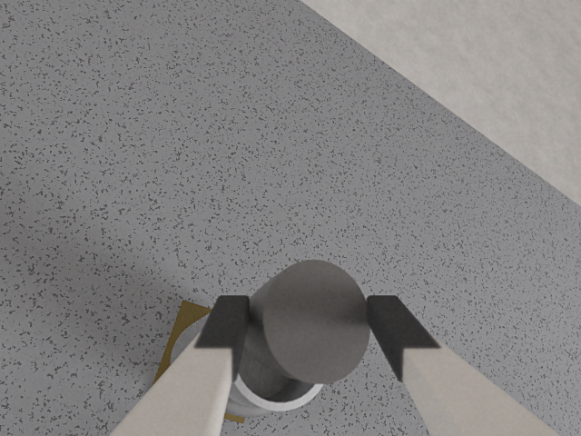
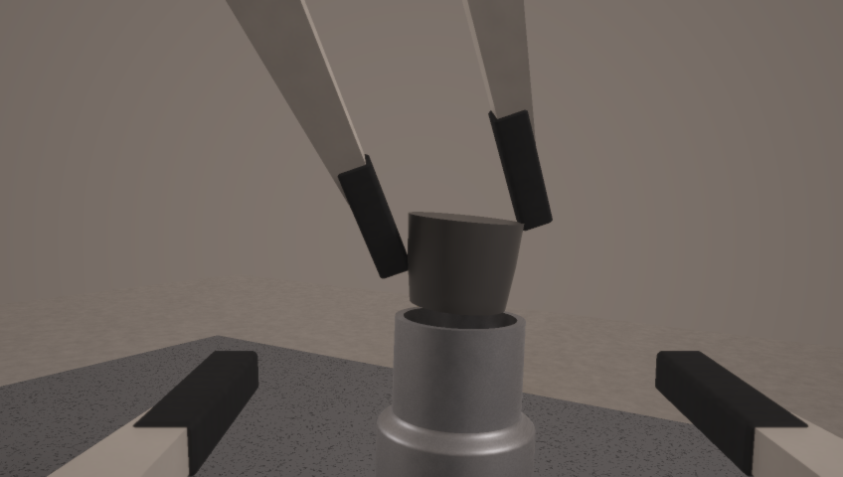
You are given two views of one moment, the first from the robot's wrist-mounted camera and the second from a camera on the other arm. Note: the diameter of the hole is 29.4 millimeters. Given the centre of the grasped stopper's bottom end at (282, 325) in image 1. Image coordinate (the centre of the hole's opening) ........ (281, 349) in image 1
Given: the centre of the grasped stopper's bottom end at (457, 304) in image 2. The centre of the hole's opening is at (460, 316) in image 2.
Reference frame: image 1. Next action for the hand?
Swing the grasped stopper's rear end 2° toward the top of the picture and 3° toward the viewer, pivoting on its leading end. Shift the grasped stopper 0.66 cm toward the bottom of the picture and 0.10 cm toward the viewer. Then guide it straight in.
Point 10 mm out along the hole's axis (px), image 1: (293, 347)
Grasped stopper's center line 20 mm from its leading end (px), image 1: (313, 320)
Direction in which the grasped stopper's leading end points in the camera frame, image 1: [-0.41, 0.29, 0.86]
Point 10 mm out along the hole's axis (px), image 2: (461, 278)
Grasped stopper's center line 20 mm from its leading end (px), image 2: (464, 230)
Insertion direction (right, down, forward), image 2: [-0.04, 1.00, 0.07]
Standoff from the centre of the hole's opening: 0.22 cm
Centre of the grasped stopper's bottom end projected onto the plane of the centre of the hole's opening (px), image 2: (456, 312)
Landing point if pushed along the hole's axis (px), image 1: (279, 326)

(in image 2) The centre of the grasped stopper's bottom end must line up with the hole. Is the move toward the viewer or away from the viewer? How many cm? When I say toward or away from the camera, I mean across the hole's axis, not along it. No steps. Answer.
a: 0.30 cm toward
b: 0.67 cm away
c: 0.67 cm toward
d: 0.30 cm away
c

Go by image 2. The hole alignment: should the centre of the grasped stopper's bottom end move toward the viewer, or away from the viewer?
Toward

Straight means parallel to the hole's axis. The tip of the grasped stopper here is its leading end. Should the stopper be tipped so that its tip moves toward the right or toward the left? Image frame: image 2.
Its tip should move toward the right.

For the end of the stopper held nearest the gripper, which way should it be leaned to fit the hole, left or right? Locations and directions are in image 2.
left
